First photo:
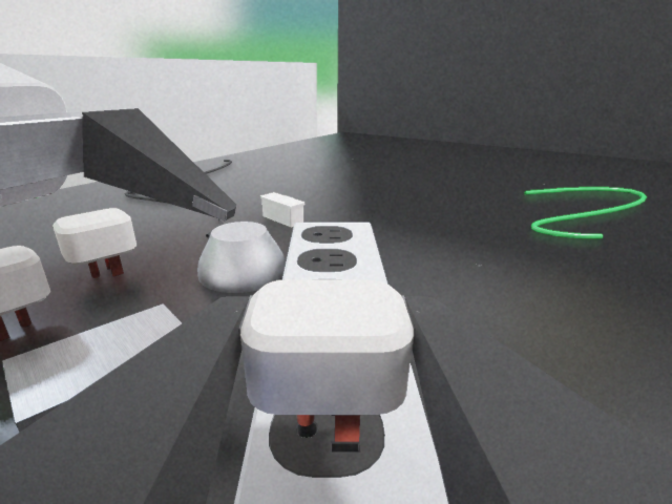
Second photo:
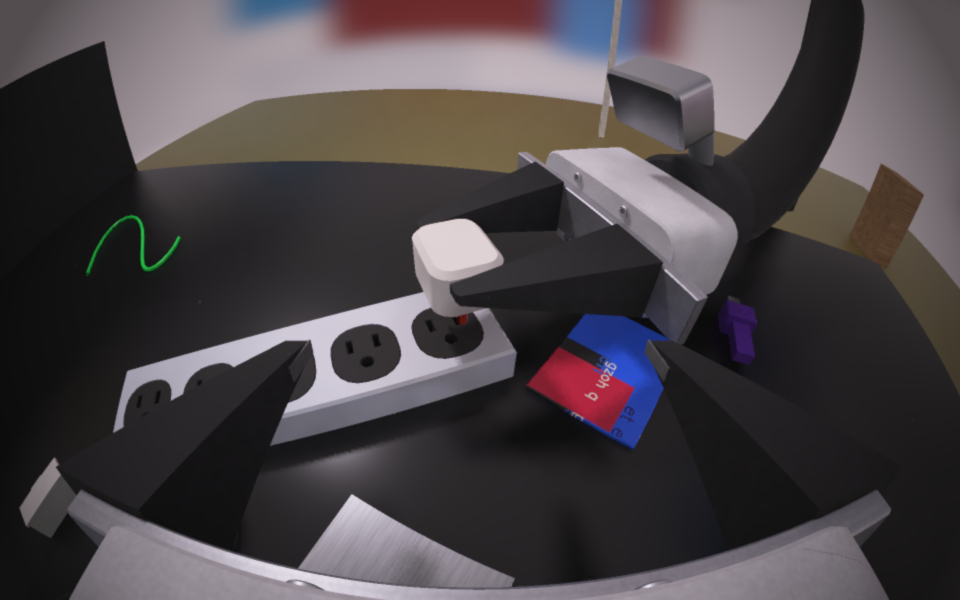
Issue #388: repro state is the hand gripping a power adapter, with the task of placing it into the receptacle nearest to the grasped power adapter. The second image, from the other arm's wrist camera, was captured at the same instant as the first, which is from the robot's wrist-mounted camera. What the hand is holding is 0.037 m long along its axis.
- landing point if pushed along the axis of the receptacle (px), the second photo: [457, 326]
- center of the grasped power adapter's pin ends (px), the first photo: [327, 420]
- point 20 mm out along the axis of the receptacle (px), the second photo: [445, 296]
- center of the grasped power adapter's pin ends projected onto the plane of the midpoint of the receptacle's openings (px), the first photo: [327, 442]
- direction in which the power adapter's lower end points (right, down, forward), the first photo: [0.00, 0.91, 0.42]
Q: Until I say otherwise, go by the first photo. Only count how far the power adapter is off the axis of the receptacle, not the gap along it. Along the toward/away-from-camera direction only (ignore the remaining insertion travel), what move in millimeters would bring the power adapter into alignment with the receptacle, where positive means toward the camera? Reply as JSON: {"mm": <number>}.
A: {"mm": -5.1}
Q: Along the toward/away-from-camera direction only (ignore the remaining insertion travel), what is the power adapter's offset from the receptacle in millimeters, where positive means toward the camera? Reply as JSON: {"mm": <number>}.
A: {"mm": 5.1}
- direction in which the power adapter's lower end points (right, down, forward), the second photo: [-0.02, 0.74, 0.67]
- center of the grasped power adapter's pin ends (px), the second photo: [457, 312]
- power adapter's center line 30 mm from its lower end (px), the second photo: [456, 257]
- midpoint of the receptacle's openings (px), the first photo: [326, 428]
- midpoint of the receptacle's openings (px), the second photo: [447, 329]
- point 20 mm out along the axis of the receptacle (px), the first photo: [326, 375]
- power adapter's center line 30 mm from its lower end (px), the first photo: [327, 329]
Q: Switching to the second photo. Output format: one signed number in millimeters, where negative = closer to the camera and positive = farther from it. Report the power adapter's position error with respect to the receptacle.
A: 1.6
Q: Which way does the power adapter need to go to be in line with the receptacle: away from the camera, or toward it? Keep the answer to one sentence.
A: It needs to go toward the camera.
